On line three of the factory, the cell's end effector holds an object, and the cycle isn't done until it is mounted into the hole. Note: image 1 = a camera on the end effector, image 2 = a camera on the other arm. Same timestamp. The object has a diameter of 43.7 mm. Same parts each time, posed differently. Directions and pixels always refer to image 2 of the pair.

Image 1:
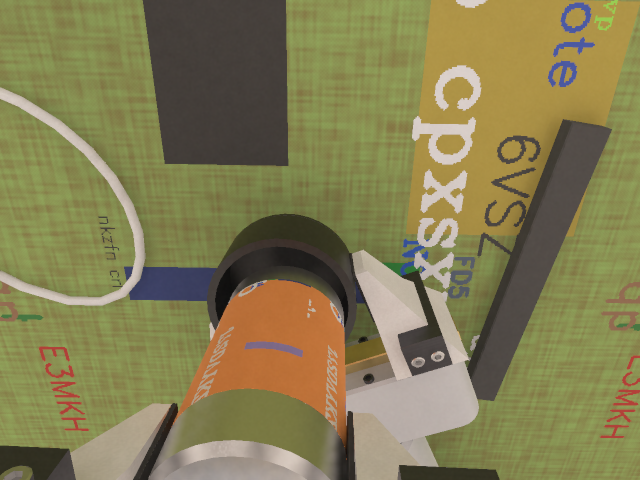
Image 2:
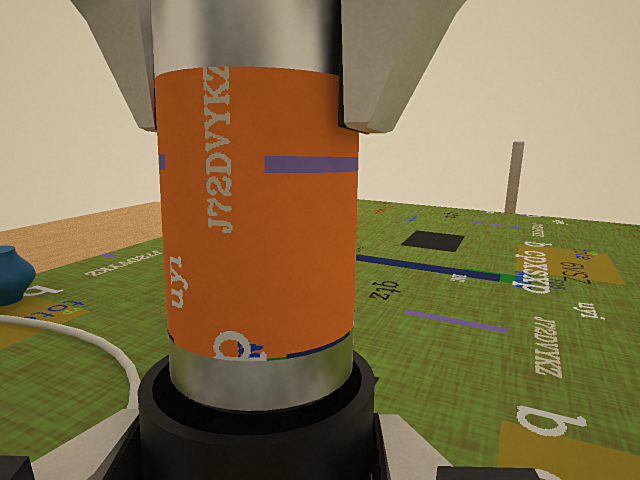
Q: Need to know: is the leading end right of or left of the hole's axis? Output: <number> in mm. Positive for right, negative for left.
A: 0.9
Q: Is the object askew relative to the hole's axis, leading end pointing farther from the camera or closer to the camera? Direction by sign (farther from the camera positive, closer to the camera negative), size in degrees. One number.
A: 0
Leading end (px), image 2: [263, 368]
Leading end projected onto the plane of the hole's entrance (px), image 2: [263, 378]
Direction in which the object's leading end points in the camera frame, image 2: [-0.01, 0.98, 0.18]

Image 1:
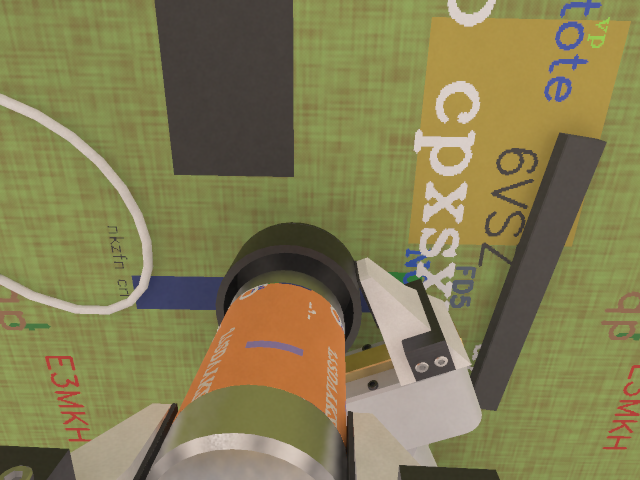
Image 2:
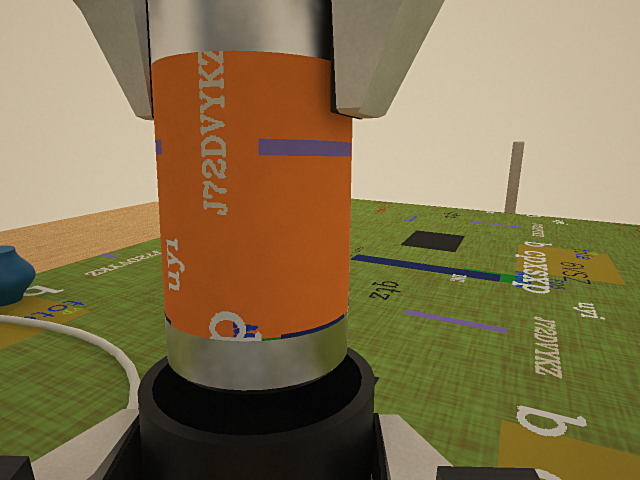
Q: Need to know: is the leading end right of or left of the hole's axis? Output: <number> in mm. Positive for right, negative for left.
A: 0.0
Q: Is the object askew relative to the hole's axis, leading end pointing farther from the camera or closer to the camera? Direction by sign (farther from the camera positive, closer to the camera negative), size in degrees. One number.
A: 0
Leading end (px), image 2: [259, 353]
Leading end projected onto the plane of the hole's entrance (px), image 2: [260, 373]
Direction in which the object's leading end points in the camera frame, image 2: [-0.01, 0.98, 0.18]

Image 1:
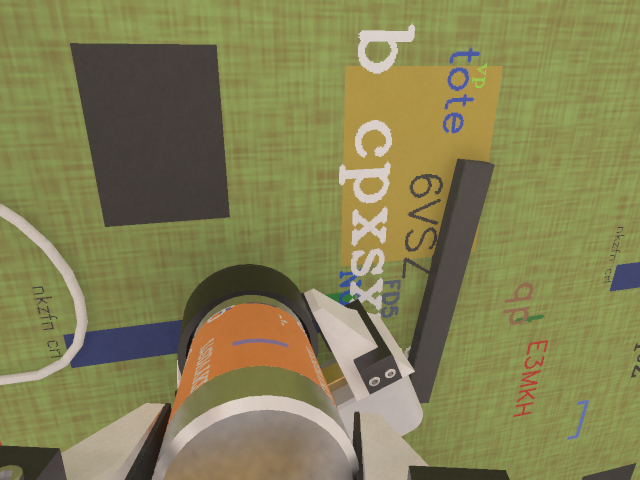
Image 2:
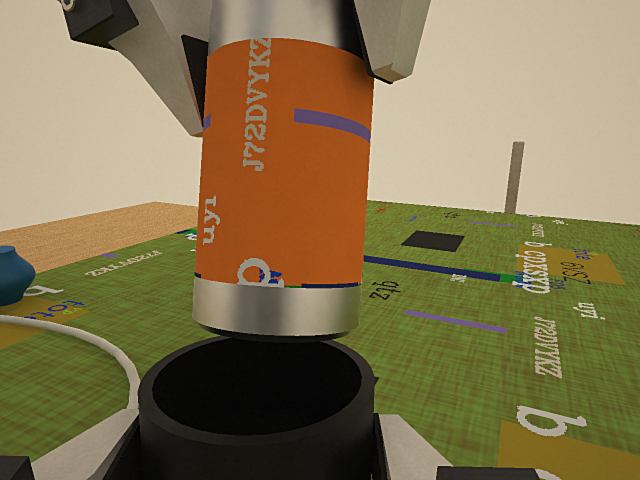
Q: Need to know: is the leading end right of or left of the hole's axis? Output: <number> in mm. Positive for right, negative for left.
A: 4.4
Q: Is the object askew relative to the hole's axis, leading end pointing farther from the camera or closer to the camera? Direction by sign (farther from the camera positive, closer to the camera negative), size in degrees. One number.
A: -10
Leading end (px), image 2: [276, 324]
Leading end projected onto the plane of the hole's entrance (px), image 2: [277, 359]
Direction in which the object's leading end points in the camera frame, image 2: [-0.06, 1.00, 0.00]

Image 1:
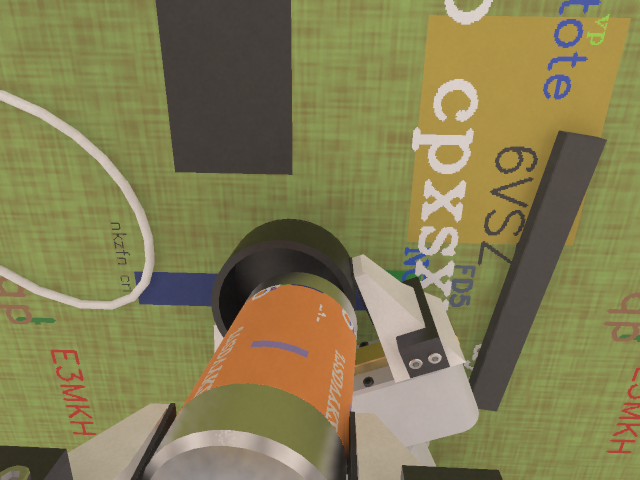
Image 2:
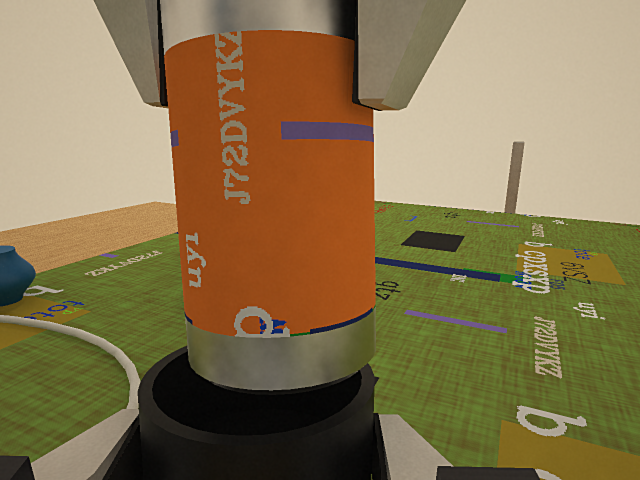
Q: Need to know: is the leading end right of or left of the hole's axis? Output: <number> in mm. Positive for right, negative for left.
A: 5.9
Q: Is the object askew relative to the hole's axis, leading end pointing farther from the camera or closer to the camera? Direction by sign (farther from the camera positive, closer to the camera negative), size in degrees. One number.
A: -2
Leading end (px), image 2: [284, 353]
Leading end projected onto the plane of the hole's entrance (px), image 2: [284, 383]
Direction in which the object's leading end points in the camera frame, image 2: [0.03, 0.99, 0.15]
